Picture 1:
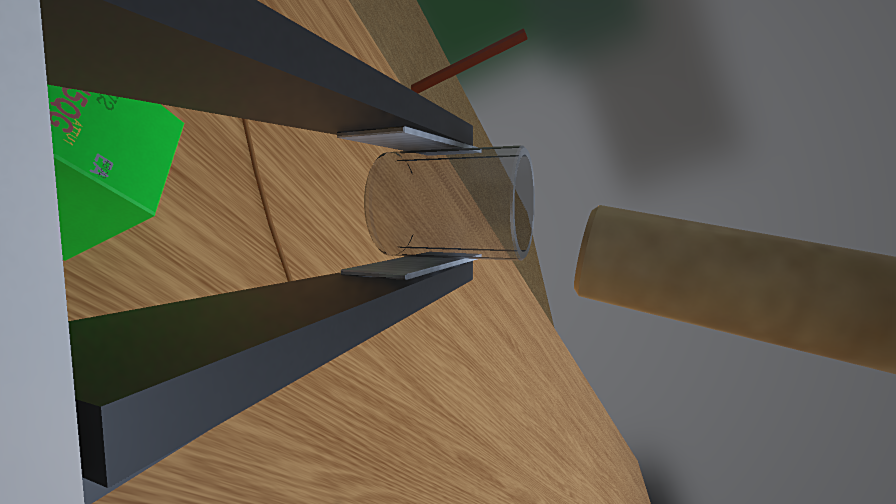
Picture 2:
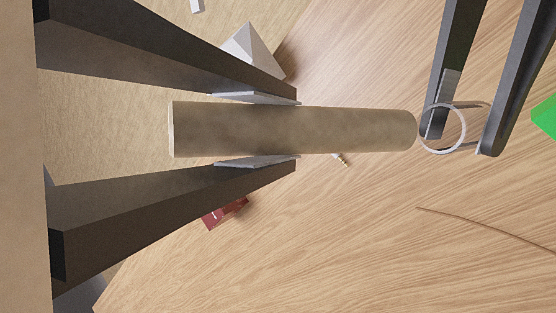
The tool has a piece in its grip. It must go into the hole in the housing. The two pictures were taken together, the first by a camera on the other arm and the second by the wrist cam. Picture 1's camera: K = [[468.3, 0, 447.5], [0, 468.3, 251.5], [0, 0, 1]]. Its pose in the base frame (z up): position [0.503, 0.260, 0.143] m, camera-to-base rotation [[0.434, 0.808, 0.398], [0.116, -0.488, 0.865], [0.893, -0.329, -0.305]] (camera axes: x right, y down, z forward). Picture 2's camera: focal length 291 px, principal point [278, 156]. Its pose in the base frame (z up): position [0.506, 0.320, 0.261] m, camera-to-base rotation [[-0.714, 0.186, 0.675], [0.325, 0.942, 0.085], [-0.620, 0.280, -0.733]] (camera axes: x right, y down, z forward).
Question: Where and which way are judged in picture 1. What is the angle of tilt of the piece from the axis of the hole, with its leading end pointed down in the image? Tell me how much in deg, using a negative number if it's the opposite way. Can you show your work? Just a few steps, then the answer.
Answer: Leading end at [584, 249]
30 mm back along its center line: [772, 289]
If it were straight, that would be at [777, 255]
The difference has a component of 34.0 px down in the image
At about 6.19 px/mm, that's 34.0 / 6.19 = 5.5 mm
Its tail end leans asin(5.5 / 30) = 11° that way, so its leading end points up in the image
So: -11
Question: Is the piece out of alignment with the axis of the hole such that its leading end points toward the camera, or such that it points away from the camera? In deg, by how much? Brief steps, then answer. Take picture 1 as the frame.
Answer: If it were straight, the piece would be seen about 86° from end-on
It's seen about 85° from end-on
Its tail end leans 86 - 85 = 1° toward the camera, so its leading end points away from the camera
So: Away, 1 deg
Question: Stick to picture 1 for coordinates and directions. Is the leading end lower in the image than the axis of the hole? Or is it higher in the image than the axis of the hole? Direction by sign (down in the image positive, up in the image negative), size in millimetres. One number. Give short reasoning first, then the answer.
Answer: Leading end at [584, 249], hole at [524, 203]
Gap along the axis ≈ 10.6 mm
Pushed straight in, it lands at [526, 248]
Its miss has a component of 44.4 px down in the image
Scale that way ≈ 5.31 px/mm
Offset = 44.4 / 5.31 = 8.4 mm
So: +8.4
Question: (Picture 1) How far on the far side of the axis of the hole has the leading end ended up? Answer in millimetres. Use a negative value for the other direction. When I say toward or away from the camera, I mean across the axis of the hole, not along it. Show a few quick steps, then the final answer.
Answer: Picture 1: leading end at [584, 249], hole at [524, 203]
Picture 2: leading end at [402, 130], hole at [438, 128]
Let g be the gap along the axis, d the offset away from picture 1's camera, and s the offset downward in picture 1
s ≈ 8.4 mm
In picture 1 it looks 10.8 mm out along the axis: 0.98 g + 0.2 d - 0.01 s = 10.8
In picture 2 it looks -0.9 mm across the axis (down is positive): 0.92 d - 0.4 s = -0.9
Solving: g = 10.6 mm, d = 2.7 mm
So: +2.7
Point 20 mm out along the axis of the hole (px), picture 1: [641, 203]
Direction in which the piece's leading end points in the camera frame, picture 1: [-0.91, -0.21, 0.36]
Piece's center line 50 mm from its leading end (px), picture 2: [290, 130]
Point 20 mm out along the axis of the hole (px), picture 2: [407, 132]
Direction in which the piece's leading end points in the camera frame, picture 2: [0.93, -0.03, 0.36]
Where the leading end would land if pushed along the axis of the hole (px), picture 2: [418, 128]
